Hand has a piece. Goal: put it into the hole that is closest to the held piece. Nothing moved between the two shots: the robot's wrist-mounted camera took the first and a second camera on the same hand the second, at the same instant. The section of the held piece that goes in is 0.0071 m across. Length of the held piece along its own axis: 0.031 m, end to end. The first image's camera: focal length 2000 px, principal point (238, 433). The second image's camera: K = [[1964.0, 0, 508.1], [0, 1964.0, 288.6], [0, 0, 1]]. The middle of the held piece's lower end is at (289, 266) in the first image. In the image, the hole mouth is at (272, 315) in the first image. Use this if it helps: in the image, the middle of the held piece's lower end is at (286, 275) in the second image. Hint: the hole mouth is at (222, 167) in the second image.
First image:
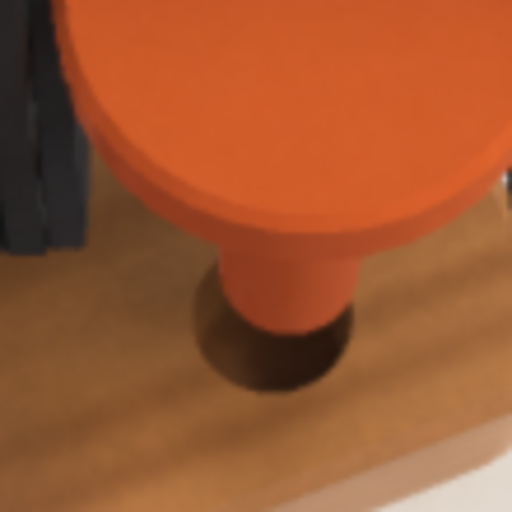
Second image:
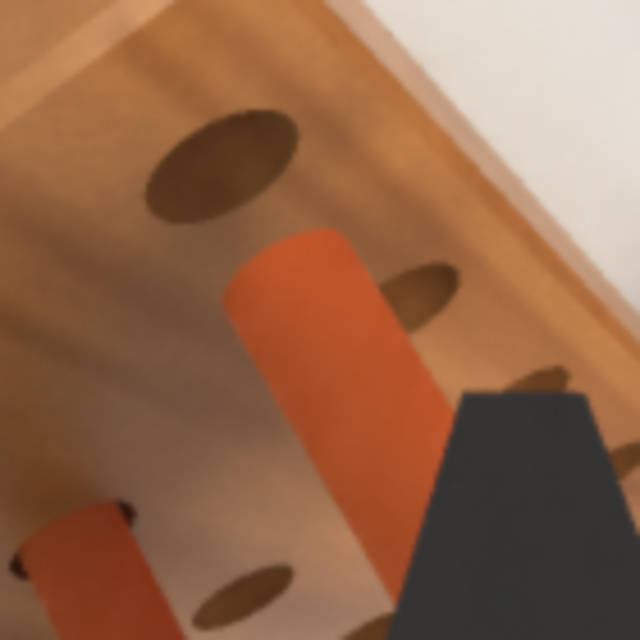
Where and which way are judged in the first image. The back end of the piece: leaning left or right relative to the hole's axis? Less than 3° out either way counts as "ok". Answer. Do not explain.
ok
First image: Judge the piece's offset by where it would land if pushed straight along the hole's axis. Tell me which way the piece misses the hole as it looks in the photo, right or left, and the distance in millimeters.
Right, 0.7 millimeters
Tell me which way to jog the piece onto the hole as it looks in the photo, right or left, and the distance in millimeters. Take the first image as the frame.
Left, 0.7 millimeters
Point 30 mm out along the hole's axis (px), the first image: (284, 90)
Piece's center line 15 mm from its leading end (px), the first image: (297, 155)
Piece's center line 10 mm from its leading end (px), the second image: (381, 434)
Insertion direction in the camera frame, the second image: [-0.50, -0.77, 0.40]
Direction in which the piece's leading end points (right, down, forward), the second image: [-0.50, -0.77, 0.40]
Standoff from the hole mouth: 7.7 mm
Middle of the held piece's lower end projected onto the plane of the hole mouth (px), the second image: (218, 162)
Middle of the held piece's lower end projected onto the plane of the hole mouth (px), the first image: (285, 312)
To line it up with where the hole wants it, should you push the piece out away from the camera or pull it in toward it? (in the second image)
Push out
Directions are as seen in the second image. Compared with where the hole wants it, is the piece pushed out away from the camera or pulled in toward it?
Pulled in
